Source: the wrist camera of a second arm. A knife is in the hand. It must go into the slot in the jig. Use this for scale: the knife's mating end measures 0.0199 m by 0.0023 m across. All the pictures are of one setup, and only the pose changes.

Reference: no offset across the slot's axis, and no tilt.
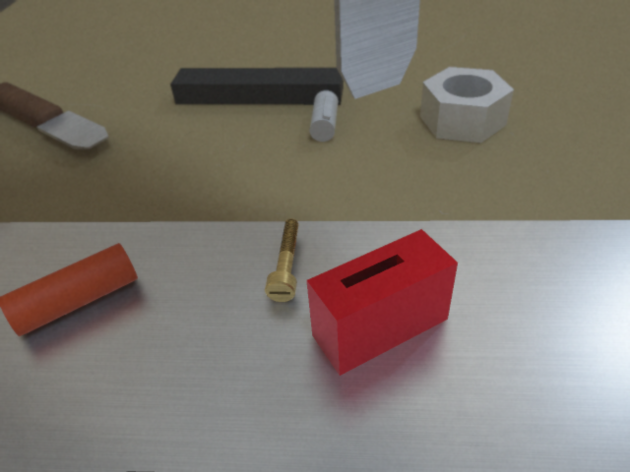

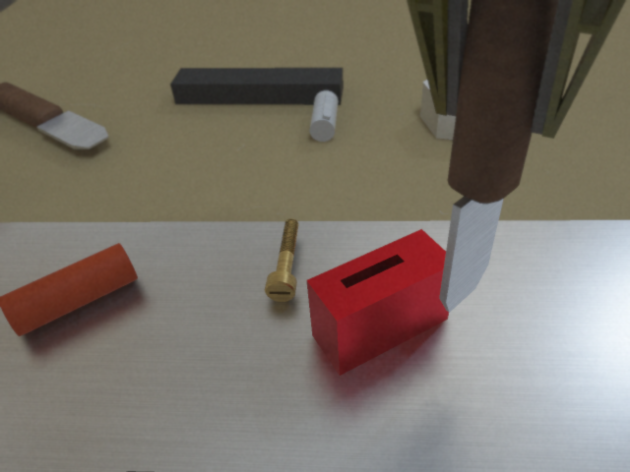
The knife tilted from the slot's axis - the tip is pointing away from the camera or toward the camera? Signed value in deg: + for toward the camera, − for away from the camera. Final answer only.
0.3

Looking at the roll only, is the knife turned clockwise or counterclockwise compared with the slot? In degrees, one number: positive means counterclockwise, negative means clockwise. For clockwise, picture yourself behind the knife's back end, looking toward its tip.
14.0

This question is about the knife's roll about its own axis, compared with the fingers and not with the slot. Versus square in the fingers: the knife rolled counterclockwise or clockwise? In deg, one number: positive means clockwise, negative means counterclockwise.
18.7

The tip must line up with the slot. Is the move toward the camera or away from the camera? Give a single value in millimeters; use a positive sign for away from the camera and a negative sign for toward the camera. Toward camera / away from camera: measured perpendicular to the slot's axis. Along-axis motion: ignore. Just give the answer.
8

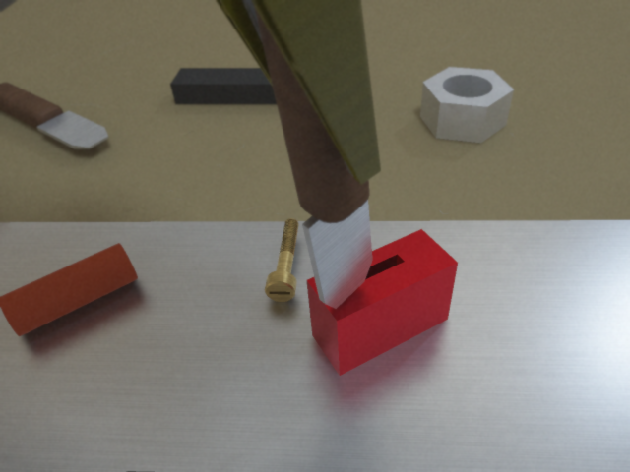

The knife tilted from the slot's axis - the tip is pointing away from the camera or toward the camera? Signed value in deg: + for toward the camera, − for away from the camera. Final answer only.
-8.5

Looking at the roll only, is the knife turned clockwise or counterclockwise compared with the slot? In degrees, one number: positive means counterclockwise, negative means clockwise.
15.0

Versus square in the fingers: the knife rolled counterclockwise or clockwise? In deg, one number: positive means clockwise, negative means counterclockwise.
-14.7

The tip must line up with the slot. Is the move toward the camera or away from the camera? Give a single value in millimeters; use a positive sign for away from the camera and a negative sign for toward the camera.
11

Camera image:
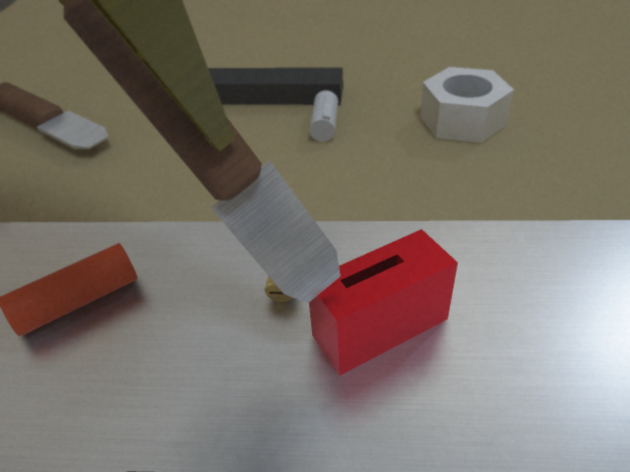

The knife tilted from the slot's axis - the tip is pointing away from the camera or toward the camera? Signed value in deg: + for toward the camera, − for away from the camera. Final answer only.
9.6

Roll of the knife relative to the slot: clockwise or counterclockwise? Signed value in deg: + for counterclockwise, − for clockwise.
-1.4

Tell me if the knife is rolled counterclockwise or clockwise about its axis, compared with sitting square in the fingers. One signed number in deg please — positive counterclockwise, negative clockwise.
-8.3

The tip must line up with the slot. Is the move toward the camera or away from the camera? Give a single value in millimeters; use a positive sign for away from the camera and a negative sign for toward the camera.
9

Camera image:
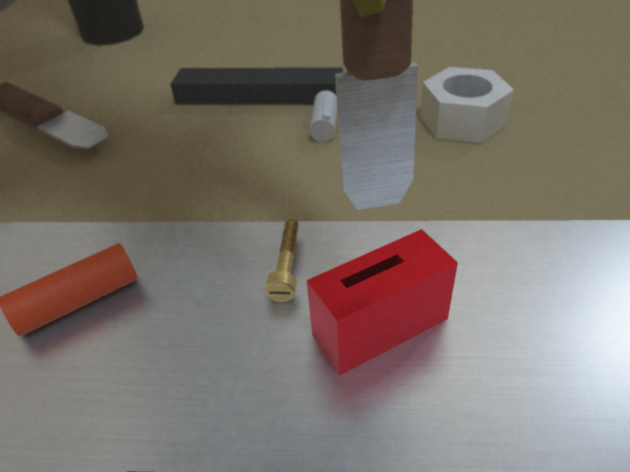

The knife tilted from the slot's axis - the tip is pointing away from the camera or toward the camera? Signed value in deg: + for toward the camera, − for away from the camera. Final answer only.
2.2

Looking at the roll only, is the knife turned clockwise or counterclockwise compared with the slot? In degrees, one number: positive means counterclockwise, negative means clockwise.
-20.2

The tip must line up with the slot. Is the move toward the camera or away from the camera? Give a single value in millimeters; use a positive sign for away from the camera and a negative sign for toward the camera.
-5

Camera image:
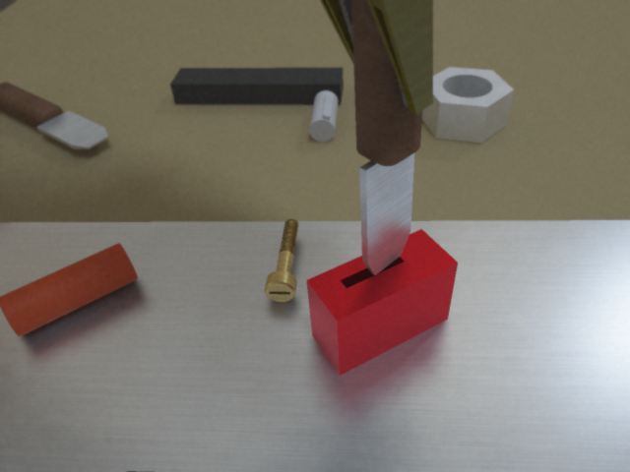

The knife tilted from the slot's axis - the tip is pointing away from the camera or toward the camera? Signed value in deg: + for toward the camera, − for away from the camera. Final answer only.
1.9

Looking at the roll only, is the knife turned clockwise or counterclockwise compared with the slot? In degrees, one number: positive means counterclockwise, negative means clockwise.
14.7

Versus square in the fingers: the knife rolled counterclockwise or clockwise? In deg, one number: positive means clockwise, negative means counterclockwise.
-14.7

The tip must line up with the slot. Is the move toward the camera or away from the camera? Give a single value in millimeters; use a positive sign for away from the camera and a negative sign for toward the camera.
-3

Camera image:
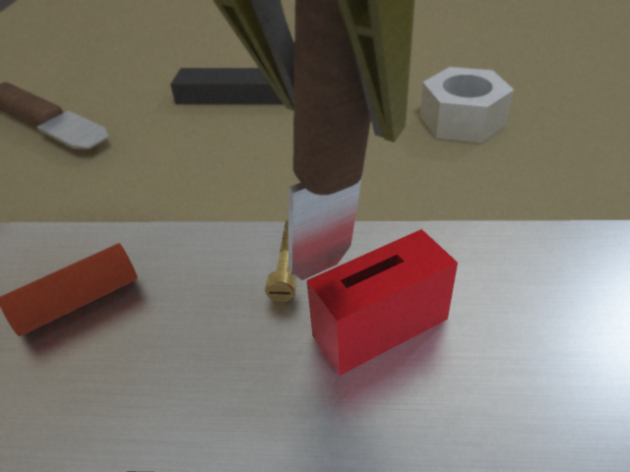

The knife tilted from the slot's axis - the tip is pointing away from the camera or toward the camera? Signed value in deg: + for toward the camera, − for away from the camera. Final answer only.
-9.0

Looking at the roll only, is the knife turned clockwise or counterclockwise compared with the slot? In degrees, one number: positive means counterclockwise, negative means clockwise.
0.9

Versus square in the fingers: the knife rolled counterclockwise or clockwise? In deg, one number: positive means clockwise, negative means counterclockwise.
24.7

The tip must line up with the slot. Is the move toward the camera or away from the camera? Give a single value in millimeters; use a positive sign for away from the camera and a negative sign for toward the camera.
4
